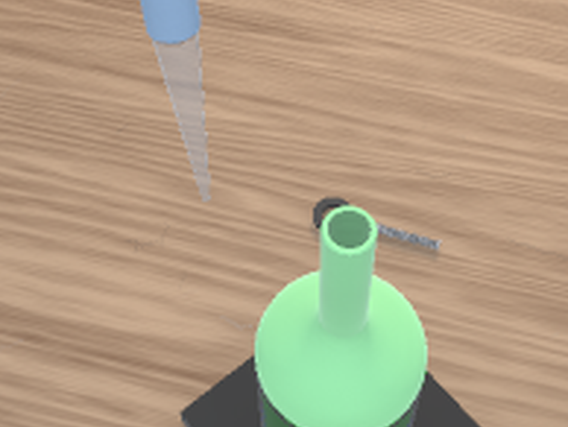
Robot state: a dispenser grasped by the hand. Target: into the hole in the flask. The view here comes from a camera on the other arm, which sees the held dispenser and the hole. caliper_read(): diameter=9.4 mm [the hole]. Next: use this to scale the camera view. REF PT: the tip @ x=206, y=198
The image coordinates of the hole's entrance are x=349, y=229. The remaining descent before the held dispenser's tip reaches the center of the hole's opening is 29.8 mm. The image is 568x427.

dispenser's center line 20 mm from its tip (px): x=192, y=123
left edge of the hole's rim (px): x=327, y=230
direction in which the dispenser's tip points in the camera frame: [0.06, 0.71, 0.70]
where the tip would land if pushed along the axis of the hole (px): x=217, y=274
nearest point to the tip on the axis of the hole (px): x=354, y=150

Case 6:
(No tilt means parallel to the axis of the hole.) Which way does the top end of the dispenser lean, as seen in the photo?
Left

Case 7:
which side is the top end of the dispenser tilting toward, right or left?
left

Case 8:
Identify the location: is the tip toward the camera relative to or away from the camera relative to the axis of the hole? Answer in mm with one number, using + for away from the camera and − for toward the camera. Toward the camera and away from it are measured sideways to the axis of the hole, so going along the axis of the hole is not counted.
-9.7

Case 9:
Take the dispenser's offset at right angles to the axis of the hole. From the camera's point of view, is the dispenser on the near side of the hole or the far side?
The near side.

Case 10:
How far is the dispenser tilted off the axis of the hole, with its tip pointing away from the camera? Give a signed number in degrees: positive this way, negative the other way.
-8

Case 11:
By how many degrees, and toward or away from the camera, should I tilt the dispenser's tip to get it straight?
8 degrees, away from the camera.

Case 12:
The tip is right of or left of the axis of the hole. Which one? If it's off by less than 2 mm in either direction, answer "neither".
left

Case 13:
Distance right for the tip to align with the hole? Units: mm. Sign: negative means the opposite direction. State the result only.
28.0
